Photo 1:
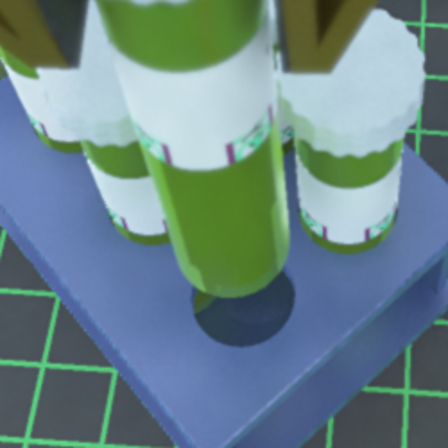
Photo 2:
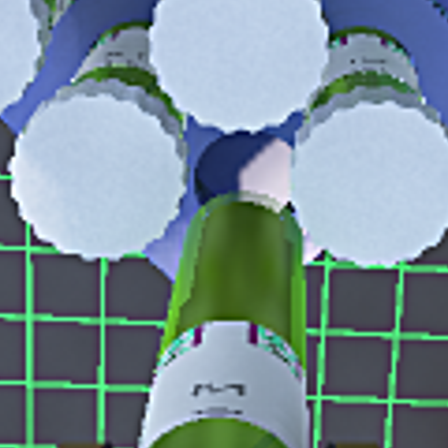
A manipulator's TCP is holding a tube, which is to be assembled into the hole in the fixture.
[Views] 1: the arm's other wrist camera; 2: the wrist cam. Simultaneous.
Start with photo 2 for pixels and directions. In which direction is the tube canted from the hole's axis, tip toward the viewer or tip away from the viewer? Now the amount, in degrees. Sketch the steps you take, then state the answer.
If it were straight, the tube would be seen about 22° from end-on
It's seen about 22° from end-on
Its rear end leans 22 - 22 = 0°
Answer: 0 degrees
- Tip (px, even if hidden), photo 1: x=233, y=244
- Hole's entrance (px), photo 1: x=243, y=295
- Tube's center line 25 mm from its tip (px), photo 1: x=220, y=183
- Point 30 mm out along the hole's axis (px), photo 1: x=231, y=236
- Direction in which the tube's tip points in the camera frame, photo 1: [-0.02, 0.55, 0.83]
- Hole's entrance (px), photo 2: x=248, y=182
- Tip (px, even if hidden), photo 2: x=244, y=245
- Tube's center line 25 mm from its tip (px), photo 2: x=238, y=308
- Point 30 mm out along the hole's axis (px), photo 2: x=242, y=242
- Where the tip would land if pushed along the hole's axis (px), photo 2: x=250, y=187
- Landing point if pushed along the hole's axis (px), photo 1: x=244, y=300
